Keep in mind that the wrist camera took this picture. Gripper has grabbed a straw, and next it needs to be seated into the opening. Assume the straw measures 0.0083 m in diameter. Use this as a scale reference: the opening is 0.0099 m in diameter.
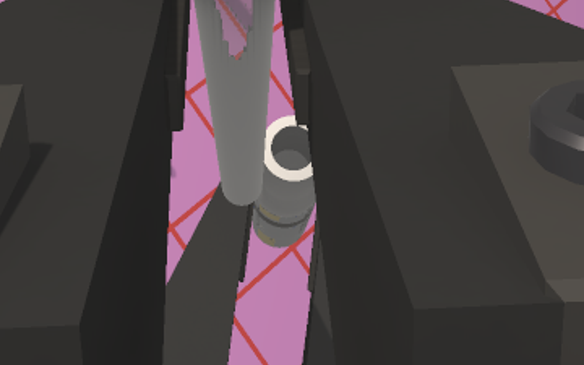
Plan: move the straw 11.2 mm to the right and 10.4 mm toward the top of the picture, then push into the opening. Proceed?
Yes. It's already straight, so go ahead.
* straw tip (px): [242, 185]
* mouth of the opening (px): [293, 147]
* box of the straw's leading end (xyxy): [221, 164, 262, 205]
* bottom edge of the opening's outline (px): [293, 170]
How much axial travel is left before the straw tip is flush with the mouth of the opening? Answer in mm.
Hard to tell from nearly end-on: roughly 0 to 25 mm. A look from the side would help.
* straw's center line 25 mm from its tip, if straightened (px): [241, 164]
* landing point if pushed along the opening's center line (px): [242, 195]
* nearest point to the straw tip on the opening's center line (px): [296, 134]
